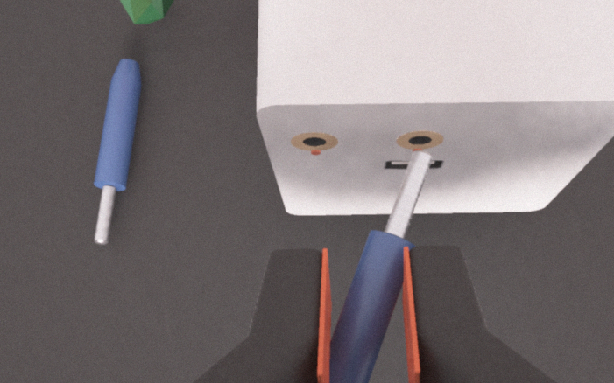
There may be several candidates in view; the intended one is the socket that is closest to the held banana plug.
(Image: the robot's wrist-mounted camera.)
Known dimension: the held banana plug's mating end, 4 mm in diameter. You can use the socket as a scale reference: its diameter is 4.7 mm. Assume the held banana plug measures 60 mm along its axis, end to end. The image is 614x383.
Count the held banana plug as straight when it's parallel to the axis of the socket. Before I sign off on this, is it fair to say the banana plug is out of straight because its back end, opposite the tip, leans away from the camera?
Yes
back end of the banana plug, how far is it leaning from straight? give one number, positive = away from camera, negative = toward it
+4°
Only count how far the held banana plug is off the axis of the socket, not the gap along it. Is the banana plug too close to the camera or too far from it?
Too close
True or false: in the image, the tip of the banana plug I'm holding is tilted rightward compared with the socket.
True
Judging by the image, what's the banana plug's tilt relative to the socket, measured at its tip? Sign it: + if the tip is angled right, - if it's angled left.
22°
